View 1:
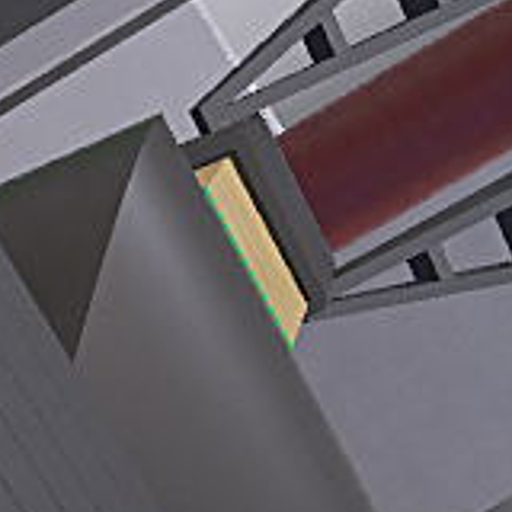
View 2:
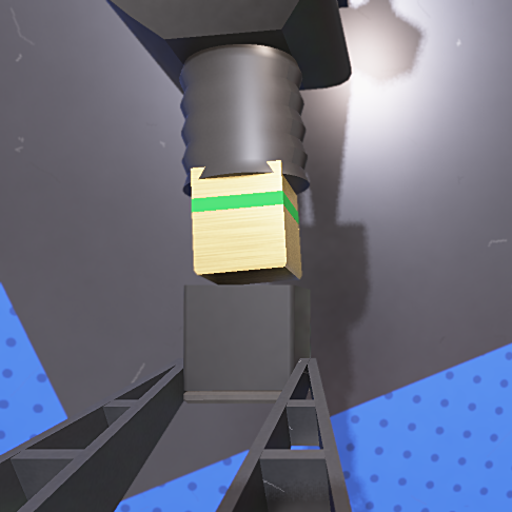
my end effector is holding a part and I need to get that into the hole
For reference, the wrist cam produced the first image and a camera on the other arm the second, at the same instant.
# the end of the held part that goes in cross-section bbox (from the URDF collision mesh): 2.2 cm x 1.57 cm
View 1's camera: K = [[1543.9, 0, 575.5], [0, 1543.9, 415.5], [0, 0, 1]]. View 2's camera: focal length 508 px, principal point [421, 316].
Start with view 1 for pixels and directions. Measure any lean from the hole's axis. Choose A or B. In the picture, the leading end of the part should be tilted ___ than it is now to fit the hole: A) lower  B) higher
A
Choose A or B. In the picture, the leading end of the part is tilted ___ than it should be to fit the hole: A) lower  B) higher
B
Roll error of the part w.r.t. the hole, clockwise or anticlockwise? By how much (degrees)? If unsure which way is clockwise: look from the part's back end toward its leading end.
0 degrees
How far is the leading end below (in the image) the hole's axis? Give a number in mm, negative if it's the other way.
0.0
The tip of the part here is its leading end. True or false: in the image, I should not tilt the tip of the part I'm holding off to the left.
False
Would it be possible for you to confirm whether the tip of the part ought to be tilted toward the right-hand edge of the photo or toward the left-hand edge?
It ought to be tilted toward the left-hand edge.
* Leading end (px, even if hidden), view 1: [216, 253]
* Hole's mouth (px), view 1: [218, 250]
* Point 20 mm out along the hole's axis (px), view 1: [199, 280]
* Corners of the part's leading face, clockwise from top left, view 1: [126, 204], [229, 159], [304, 300], [204, 342]
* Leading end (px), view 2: [251, 277]
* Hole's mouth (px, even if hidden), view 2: [251, 287]
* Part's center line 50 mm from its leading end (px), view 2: [242, 94]
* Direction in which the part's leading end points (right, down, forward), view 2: [0.09, 0.99, -0.14]
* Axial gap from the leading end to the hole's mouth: 2.7 mm
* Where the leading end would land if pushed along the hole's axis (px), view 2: [251, 287]
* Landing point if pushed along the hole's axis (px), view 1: [218, 249]
